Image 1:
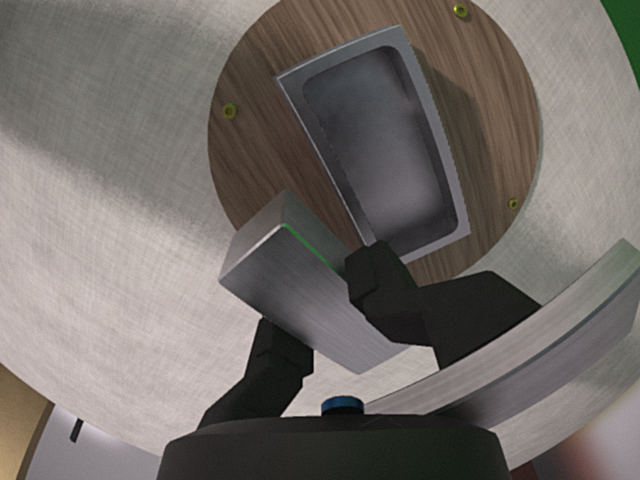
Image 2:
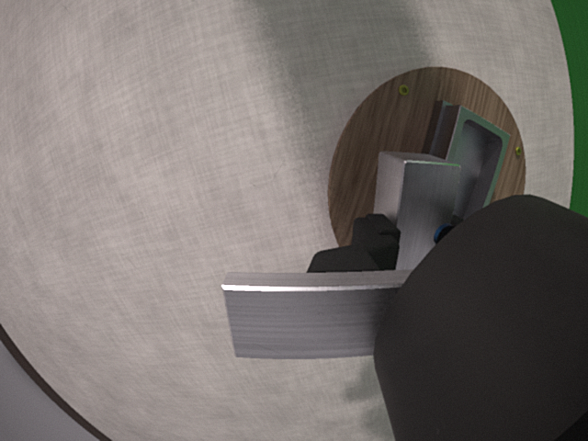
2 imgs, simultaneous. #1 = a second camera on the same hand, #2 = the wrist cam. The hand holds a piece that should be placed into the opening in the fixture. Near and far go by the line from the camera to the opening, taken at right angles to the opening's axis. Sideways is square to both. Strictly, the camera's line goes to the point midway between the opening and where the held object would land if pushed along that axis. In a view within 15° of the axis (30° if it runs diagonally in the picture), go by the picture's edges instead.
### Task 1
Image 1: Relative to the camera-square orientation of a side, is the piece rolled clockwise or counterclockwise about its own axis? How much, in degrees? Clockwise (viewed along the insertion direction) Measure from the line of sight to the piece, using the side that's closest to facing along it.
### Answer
counterclockwise, 34°

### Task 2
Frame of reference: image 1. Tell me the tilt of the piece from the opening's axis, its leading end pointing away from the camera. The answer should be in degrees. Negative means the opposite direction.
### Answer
-1

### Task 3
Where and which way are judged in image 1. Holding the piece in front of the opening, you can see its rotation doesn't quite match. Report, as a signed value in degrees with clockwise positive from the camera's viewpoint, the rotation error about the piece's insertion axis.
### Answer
-14 degrees

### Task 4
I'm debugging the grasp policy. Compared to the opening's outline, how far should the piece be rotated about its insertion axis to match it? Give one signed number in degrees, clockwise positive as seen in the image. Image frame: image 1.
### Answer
14°

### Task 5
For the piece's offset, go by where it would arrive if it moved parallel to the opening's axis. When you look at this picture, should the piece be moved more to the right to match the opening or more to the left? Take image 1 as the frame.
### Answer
right

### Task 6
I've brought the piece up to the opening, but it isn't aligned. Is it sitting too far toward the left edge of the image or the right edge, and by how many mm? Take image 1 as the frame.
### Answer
The left edge, 31.5 mm

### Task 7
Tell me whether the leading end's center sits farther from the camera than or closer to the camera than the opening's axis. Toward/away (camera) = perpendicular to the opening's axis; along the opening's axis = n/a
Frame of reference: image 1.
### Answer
farther

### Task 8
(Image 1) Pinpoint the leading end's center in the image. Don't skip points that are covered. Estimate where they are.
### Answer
(323, 272)

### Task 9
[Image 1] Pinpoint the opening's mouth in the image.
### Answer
(393, 163)

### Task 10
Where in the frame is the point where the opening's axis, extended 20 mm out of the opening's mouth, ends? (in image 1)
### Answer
(417, 187)

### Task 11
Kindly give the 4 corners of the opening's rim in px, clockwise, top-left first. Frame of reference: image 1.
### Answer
(297, 83), (394, 41), (460, 229), (386, 263)

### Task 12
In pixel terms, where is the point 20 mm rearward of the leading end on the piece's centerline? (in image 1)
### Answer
(329, 316)

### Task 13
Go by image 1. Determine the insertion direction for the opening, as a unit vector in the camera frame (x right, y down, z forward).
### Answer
[-0.04, -0.51, 0.86]

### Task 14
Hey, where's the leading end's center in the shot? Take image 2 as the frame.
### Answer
(397, 221)

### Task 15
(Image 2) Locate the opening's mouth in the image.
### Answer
(467, 191)

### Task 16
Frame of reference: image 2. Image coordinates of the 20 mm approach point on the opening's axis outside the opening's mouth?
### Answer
(493, 203)

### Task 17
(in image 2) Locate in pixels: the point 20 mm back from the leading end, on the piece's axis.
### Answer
(418, 242)

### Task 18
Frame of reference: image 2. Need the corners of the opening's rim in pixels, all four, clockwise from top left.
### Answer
(465, 116), (504, 139), (462, 255), (421, 246)

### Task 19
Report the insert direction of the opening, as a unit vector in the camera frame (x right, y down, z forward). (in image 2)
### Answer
[-0.03, -0.36, 0.93]

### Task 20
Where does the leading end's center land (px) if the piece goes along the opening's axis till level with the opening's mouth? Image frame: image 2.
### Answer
(394, 218)

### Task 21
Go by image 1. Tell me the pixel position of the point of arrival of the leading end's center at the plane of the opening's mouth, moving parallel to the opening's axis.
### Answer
(323, 266)
